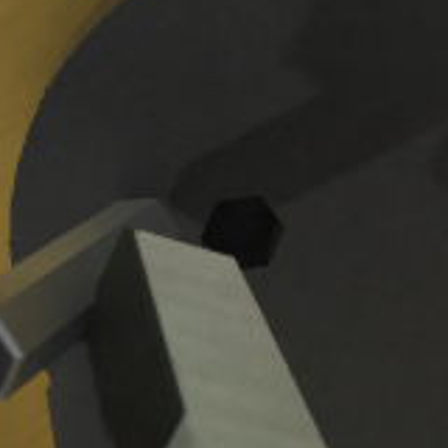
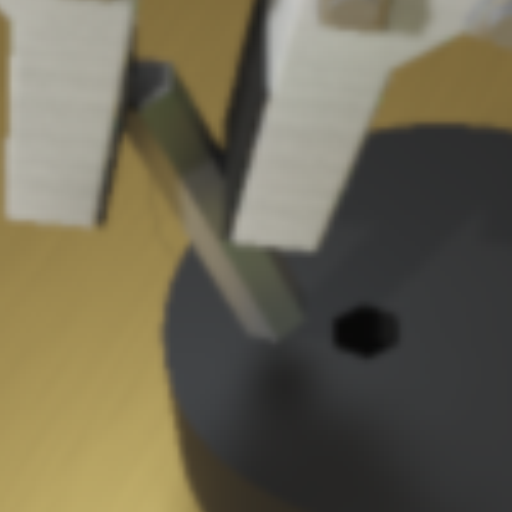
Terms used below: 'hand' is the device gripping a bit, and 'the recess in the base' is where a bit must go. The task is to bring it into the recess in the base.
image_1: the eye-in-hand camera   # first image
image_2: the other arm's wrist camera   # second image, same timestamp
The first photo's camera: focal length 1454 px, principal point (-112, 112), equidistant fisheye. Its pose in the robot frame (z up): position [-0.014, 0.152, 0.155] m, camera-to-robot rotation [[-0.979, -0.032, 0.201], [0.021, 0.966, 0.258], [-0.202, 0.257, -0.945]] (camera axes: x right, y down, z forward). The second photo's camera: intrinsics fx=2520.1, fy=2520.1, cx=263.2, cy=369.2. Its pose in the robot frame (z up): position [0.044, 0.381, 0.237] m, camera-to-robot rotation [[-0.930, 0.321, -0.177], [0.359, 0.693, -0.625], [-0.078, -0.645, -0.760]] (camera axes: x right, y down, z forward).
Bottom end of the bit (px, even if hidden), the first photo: (143, 233)
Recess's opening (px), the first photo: (242, 233)
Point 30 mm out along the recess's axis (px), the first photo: (252, 359)
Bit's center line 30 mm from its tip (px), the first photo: (23, 320)
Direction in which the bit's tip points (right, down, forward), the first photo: [0.47, -0.15, 0.87]
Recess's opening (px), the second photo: (366, 331)
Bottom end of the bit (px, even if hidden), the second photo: (278, 316)
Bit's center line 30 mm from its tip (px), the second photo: (175, 143)
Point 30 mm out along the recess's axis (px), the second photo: (352, 146)
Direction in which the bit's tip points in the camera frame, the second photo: [0.37, 0.59, 0.72]
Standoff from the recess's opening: 6 mm
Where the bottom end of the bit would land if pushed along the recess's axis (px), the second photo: (282, 348)
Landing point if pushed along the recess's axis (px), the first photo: (145, 214)

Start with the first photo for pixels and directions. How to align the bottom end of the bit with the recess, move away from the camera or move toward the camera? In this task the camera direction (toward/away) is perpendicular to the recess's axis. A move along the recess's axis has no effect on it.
Away

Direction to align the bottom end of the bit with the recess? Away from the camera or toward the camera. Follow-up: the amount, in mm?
Away, 2 mm

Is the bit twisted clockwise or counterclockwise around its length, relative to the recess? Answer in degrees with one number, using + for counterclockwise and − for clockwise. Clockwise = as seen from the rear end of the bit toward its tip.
-1

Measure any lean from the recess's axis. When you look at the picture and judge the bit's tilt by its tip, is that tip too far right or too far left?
The tip is too far right.

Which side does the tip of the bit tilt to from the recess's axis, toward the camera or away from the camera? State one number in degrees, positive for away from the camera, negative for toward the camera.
+6

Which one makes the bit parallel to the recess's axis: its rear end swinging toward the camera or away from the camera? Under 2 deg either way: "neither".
Away

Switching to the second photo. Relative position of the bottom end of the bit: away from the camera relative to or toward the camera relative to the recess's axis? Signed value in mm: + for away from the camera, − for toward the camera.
-1

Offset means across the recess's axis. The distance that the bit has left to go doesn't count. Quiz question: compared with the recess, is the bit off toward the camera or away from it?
Toward it
